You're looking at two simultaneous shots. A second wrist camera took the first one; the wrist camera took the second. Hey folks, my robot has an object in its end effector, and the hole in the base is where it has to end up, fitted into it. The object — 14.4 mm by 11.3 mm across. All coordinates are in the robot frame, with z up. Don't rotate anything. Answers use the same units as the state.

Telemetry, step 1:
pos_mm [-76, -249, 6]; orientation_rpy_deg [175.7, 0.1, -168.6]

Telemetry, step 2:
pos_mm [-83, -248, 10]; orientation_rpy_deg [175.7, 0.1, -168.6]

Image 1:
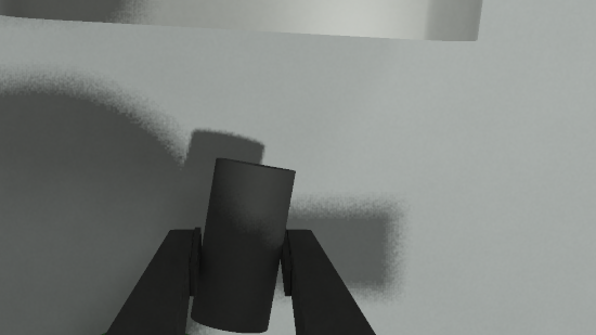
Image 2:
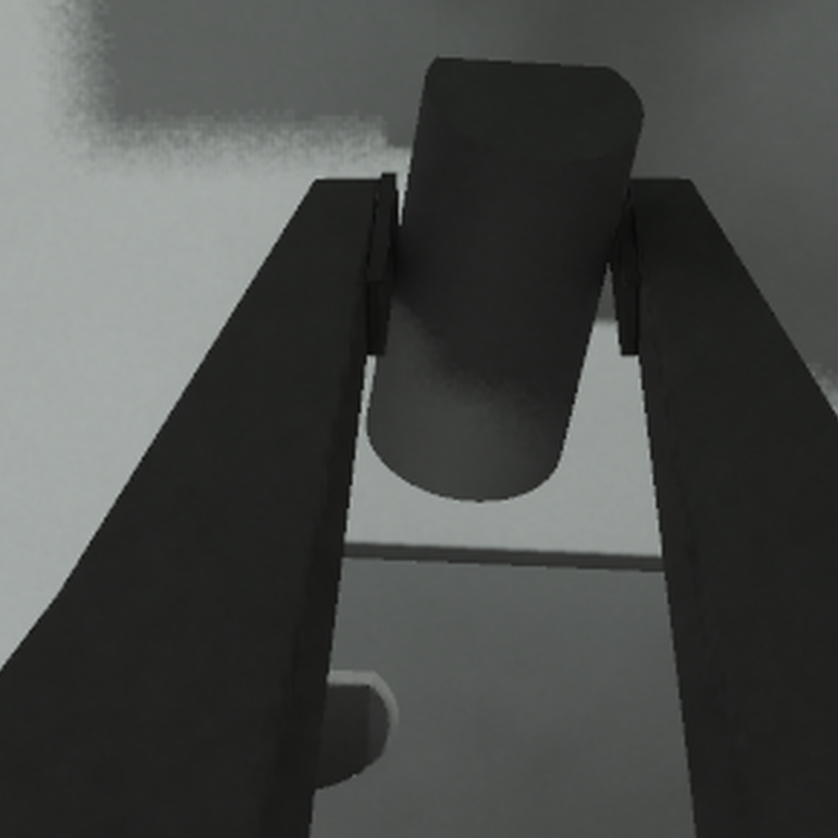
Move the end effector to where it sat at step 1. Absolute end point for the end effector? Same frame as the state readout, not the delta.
[-76, -249, 6]

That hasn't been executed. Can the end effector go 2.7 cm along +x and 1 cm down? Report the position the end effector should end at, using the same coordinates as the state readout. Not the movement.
[-56, -248, 0]
